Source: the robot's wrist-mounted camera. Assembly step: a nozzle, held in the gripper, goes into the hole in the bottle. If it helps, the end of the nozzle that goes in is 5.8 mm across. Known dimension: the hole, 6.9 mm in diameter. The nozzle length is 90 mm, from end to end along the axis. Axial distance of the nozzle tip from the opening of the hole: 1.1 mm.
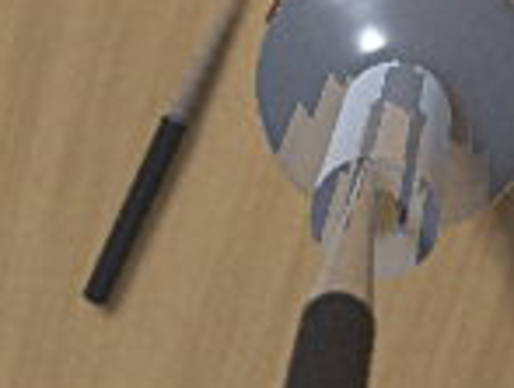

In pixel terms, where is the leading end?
(368, 167)

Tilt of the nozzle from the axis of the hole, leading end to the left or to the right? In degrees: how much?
Left, 1.0°

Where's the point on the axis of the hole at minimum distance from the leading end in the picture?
(374, 222)

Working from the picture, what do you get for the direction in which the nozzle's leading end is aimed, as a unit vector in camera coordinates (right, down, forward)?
[-0.02, -0.51, 0.86]

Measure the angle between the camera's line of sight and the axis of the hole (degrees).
20.5°

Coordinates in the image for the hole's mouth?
(374, 219)

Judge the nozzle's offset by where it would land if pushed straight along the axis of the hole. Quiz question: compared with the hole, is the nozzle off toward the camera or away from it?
Toward it

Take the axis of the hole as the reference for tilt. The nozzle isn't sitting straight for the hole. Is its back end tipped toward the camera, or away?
Away
